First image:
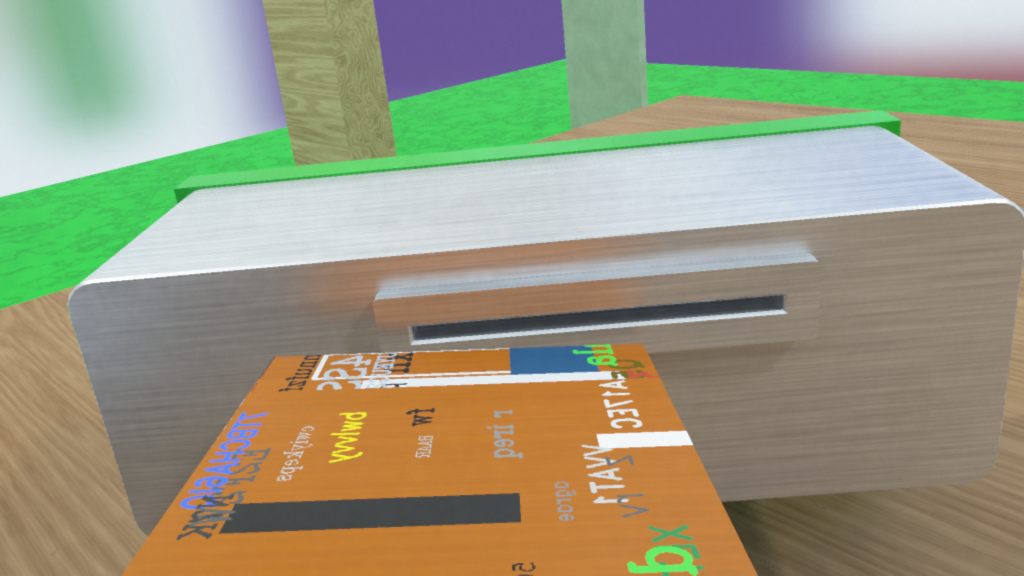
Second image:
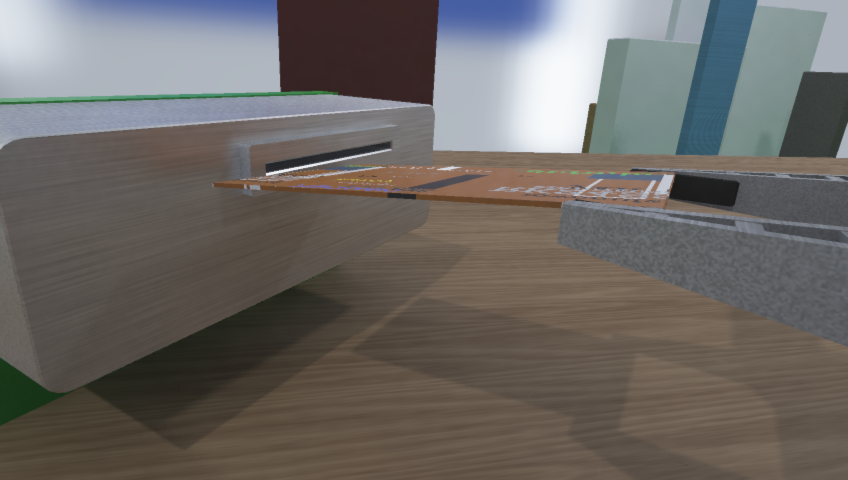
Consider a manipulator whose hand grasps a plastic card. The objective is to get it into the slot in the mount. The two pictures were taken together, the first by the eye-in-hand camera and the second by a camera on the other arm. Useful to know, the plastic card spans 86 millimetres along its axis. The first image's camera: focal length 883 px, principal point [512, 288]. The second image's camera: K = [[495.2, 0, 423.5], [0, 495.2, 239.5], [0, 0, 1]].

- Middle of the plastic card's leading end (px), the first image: [459, 352]
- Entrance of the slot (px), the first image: [596, 319]
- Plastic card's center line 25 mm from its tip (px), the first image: [451, 423]
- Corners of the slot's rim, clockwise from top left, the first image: [411, 327], [784, 296], [783, 310], [413, 342]
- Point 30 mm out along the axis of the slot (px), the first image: [615, 425]
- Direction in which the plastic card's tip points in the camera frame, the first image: [-0.02, -0.27, 0.96]
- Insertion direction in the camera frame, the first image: [0.01, -0.38, 0.92]
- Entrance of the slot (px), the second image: [339, 155]
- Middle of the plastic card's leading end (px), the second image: [299, 173]
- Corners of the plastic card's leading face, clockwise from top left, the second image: [217, 182], [357, 164], [357, 167], [217, 186]
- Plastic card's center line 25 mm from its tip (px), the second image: [381, 176]
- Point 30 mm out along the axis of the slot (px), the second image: [427, 170]
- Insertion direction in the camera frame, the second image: [-0.86, -0.21, 0.46]
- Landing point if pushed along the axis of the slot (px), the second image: [288, 171]
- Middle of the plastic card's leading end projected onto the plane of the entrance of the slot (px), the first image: [460, 341]

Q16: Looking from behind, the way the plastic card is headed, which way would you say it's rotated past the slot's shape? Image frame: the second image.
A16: Clockwise.

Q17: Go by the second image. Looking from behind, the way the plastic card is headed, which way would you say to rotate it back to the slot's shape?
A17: Counterclockwise.

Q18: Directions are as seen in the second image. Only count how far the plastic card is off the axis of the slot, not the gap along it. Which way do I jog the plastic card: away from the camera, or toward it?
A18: away

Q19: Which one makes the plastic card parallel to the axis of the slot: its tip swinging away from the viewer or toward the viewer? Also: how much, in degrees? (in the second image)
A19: 1° away

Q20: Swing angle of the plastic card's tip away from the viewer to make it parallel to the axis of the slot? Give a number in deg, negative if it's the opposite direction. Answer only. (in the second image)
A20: 1

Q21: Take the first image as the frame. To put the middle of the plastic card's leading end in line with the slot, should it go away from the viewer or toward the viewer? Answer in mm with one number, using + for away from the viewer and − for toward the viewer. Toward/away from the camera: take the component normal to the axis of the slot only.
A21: -3

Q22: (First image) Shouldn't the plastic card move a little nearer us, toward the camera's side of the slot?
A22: Yes
